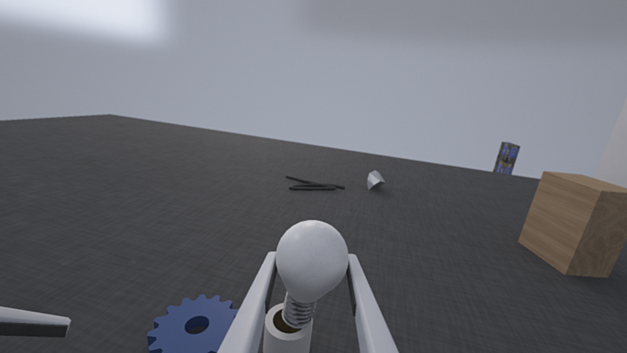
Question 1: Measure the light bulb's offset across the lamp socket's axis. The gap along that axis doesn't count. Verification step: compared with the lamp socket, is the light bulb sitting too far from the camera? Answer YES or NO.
YES

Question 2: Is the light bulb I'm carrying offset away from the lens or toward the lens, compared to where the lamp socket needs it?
It's offset away from the lens.

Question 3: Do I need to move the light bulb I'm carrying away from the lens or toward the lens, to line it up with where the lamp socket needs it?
I need to move it toward the lens.

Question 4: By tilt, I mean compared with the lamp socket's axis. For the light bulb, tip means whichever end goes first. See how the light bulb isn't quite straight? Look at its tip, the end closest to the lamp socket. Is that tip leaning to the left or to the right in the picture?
Left

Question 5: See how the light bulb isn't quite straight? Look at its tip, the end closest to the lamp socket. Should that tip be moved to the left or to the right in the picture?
Right

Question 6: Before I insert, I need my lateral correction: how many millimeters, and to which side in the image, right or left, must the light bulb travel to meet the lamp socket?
3.7 mm, left

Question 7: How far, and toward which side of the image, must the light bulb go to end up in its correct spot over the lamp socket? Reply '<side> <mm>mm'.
left 3.7mm

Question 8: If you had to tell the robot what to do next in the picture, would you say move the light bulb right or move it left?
I'd say move it left.
